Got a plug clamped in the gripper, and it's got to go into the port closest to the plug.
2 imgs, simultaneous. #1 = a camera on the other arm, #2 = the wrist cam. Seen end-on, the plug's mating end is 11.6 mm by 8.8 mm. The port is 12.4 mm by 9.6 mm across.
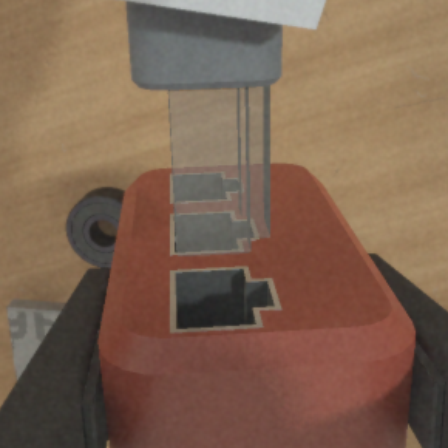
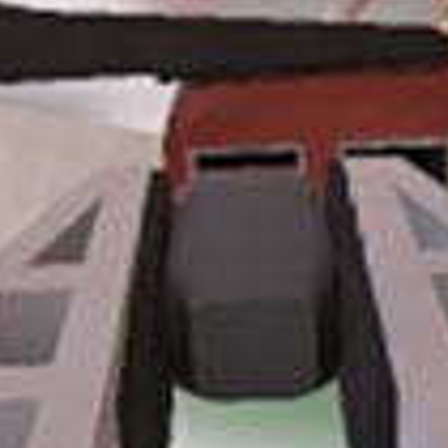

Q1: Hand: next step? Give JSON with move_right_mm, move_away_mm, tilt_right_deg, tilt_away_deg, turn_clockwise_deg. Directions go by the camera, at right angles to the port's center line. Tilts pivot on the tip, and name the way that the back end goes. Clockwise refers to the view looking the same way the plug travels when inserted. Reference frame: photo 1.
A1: {"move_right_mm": 0.0, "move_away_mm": 0.0, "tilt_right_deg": 0, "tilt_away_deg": 0, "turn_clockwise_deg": 0}
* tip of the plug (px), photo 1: (210, 232)
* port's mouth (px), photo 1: (212, 296)
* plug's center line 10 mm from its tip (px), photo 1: (206, 130)
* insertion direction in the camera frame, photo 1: [0.02, 0.93, 0.37]
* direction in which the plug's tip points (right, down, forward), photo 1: [0.02, 0.93, 0.37]
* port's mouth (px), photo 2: (247, 182)
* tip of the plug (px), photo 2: (248, 197)
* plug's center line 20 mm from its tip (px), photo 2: (250, 250)
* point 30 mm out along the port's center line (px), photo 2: (250, 260)
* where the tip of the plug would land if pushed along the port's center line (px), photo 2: (247, 182)
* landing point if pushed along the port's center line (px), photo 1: (212, 296)
